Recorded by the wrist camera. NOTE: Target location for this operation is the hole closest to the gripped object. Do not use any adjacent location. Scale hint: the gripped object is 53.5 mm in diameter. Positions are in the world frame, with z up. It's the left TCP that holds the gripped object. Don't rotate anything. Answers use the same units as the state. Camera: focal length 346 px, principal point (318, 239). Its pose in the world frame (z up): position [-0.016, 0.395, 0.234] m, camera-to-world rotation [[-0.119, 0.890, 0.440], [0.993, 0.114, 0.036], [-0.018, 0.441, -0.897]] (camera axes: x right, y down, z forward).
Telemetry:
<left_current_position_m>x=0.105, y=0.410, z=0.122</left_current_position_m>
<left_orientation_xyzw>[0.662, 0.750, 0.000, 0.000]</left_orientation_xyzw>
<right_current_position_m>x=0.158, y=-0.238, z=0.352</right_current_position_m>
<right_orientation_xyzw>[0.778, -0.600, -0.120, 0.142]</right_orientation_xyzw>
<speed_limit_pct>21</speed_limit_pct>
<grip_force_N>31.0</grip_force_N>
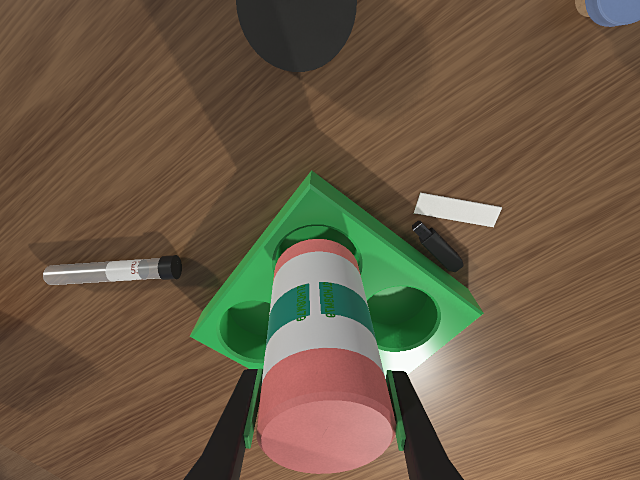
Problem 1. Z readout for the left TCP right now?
0.122 m
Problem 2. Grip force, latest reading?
31.0 N
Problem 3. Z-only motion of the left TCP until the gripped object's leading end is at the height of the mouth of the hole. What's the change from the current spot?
x=0.000, y=0.000, z=-0.012
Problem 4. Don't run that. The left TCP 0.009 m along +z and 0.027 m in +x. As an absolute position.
x=0.132, y=0.410, z=0.131
